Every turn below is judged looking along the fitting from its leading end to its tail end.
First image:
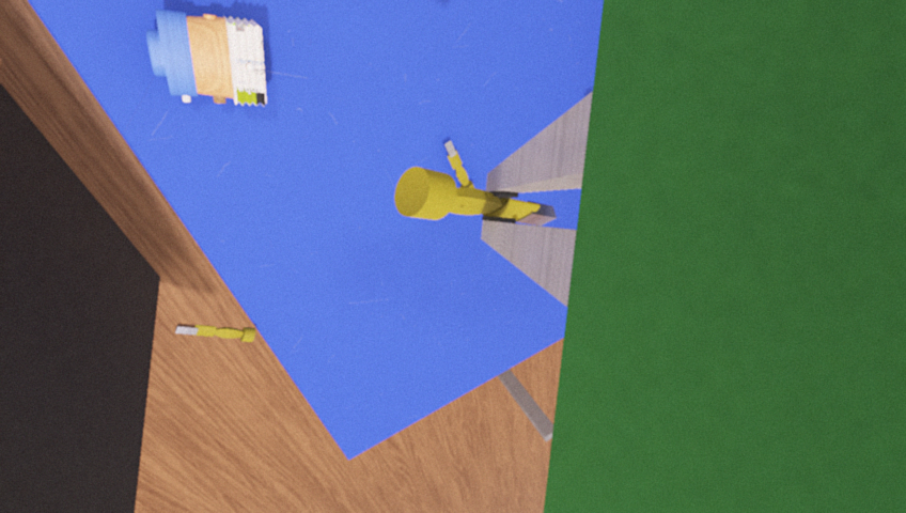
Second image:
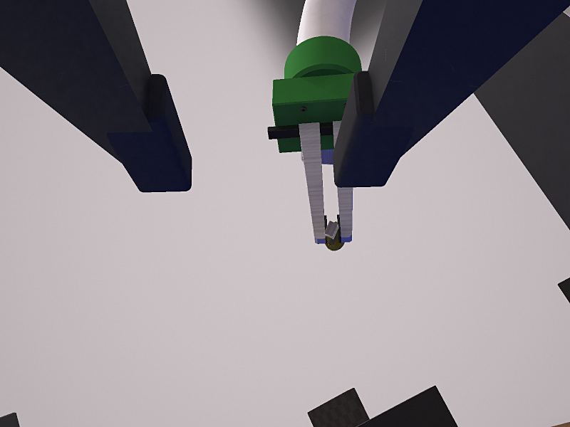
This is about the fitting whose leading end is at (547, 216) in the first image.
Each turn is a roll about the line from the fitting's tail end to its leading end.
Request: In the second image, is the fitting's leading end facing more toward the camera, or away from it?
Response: Toward

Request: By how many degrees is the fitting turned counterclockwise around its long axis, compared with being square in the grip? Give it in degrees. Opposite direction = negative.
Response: -27
